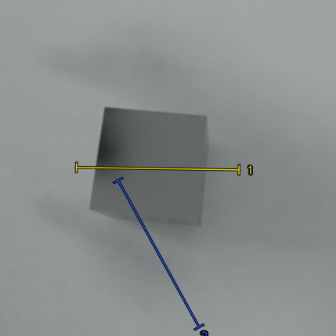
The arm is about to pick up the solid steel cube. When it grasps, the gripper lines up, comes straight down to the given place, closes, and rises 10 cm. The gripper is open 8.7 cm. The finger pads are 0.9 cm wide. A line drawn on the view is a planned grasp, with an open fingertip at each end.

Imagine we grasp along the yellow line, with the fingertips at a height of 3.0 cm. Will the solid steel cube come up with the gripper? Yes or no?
Yes
